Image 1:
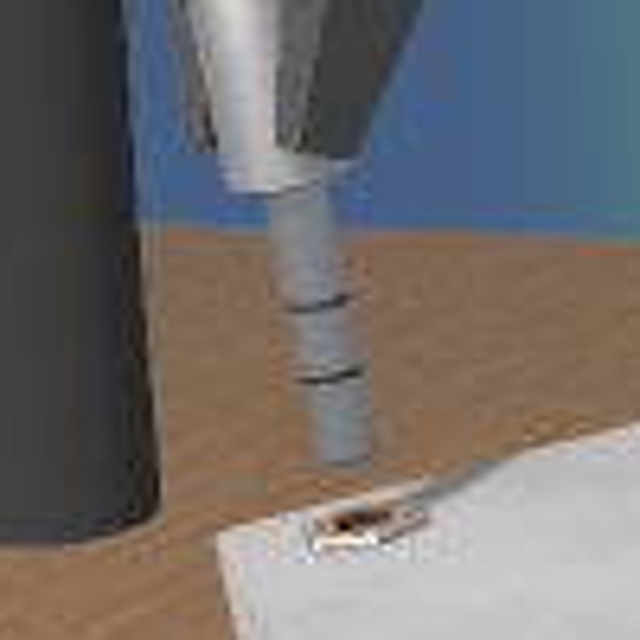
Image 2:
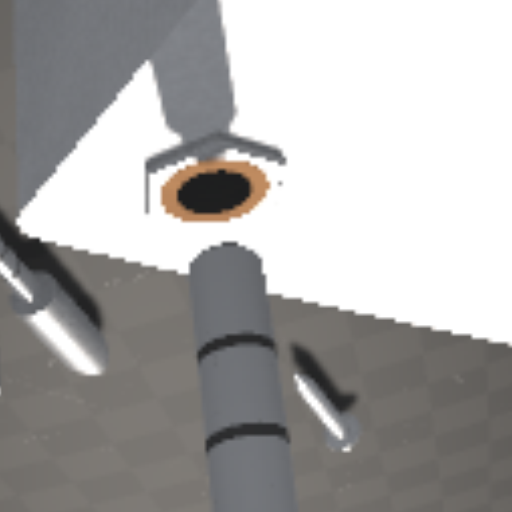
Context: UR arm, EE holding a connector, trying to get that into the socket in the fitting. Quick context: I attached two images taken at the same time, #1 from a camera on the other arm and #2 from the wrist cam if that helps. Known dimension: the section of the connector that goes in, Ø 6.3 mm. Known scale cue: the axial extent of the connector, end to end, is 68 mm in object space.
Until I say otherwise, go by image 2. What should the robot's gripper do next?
It's lined up and straight, so guide it straight in.

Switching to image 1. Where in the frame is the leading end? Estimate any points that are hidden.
[350, 459]

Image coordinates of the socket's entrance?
[363, 519]

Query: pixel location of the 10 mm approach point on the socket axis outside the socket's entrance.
[343, 426]

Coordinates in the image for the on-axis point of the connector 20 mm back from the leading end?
[311, 272]

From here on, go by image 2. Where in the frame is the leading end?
[223, 256]

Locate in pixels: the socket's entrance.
[214, 192]

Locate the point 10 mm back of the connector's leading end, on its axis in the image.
[237, 363]

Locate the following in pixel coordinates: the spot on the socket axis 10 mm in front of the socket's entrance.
[228, 292]

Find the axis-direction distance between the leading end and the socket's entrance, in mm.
6.5

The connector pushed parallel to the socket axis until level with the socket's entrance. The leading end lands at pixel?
[214, 192]

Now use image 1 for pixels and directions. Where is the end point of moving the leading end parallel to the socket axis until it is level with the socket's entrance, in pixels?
[362, 519]
